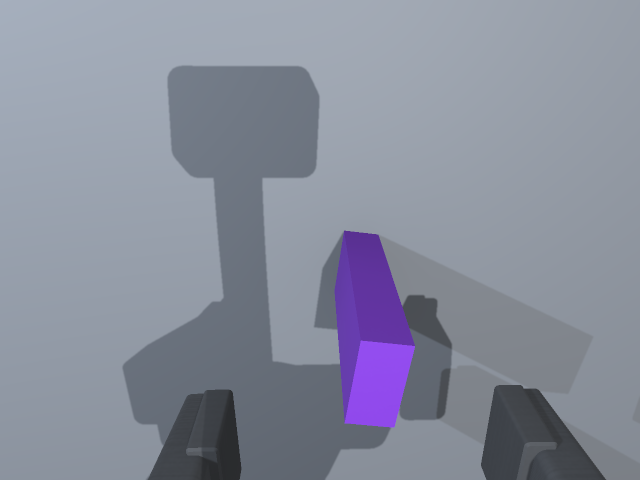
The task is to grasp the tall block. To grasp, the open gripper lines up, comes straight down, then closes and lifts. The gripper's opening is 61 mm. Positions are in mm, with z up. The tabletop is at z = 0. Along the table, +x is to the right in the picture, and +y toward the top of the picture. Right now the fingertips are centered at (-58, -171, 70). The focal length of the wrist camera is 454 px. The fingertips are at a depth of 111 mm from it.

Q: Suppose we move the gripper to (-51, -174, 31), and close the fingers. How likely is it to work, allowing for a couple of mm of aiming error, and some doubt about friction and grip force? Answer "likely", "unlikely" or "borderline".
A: likely
